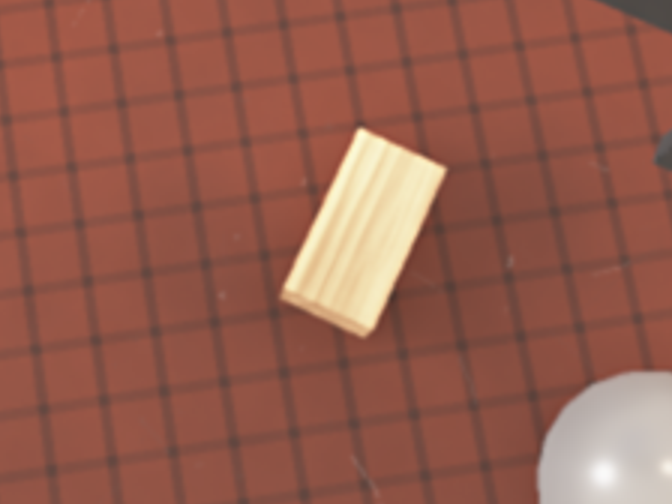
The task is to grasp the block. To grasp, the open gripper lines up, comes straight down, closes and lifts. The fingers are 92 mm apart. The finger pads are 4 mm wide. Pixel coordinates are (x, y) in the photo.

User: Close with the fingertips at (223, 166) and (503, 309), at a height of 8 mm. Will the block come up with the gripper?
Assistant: Yes
